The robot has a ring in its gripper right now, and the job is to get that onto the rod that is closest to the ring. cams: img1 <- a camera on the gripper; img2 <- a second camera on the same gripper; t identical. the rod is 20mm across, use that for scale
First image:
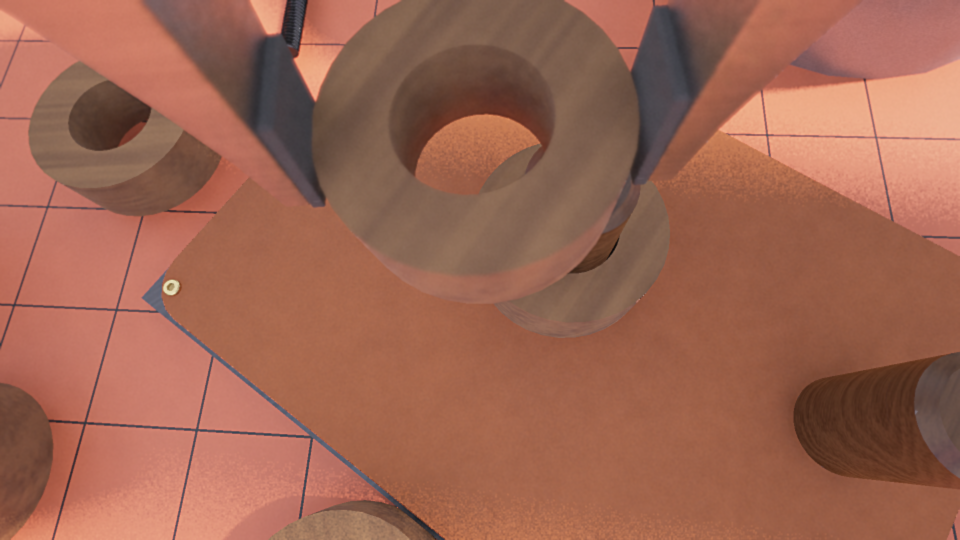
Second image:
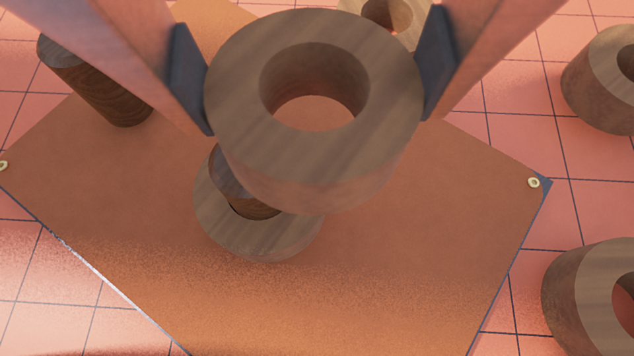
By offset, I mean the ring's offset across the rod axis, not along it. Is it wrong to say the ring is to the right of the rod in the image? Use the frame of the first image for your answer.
Yes
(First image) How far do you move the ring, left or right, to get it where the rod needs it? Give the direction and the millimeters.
16.4 mm right
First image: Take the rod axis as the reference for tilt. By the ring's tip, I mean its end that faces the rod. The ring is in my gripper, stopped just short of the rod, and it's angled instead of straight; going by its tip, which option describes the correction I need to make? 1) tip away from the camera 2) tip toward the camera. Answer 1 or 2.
2
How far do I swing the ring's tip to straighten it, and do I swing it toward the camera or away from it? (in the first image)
3°, toward the camera
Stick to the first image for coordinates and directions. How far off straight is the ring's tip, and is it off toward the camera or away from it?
3°, away from the camera
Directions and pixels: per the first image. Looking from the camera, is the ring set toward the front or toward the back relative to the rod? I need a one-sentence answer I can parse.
It is set toward the front.
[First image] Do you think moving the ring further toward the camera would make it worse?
Yes
